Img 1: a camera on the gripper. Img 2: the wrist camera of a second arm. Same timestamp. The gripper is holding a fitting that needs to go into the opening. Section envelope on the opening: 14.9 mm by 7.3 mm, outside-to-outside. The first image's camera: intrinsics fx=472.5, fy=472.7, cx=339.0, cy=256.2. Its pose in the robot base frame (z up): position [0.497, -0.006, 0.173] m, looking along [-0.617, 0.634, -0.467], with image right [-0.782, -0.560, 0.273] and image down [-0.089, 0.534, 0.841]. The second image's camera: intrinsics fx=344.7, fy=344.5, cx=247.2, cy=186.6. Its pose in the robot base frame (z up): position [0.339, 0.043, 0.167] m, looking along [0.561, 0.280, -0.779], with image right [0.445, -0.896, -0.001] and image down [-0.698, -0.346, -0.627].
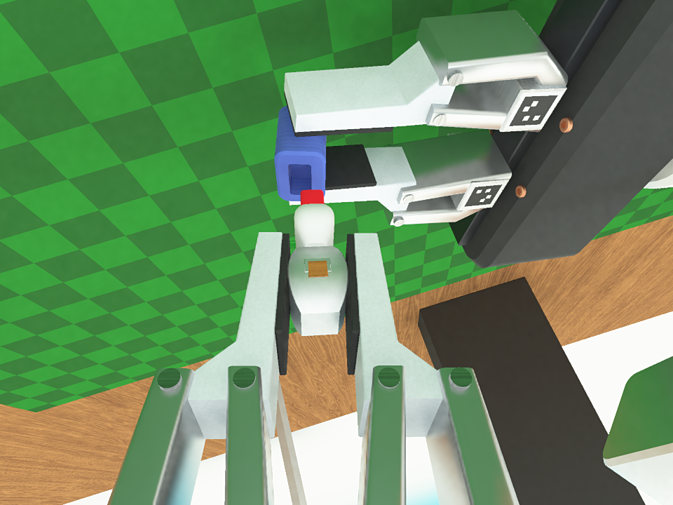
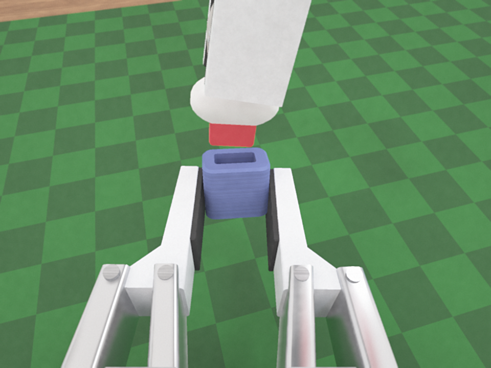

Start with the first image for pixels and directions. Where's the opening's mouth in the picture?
(300, 180)
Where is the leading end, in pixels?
(311, 205)
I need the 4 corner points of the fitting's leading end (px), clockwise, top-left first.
(300, 190), (322, 189), (322, 219), (301, 220)
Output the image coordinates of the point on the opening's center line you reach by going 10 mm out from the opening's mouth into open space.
(298, 204)
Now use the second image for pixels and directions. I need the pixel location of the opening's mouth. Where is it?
(234, 157)
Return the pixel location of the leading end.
(231, 140)
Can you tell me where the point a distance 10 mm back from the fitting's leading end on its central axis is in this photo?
(233, 113)
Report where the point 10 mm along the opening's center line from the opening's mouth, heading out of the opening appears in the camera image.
(234, 132)
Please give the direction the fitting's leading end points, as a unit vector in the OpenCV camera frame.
[-0.11, 0.77, 0.63]
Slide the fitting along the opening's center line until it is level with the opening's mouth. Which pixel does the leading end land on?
(231, 163)
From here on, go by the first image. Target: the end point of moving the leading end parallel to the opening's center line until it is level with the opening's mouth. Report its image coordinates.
(312, 183)
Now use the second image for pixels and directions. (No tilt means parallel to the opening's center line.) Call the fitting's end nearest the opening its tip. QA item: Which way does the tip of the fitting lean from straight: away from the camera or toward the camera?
The tip leans 4° away from the camera.
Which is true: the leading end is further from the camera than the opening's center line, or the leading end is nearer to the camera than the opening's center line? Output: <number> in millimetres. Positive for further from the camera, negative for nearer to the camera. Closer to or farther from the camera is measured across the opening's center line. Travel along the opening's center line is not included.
-4
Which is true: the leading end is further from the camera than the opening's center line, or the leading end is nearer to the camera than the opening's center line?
nearer
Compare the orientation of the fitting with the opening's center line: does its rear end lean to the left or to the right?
right
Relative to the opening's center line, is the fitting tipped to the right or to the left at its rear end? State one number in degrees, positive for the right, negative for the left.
6
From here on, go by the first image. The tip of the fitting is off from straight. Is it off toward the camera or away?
away
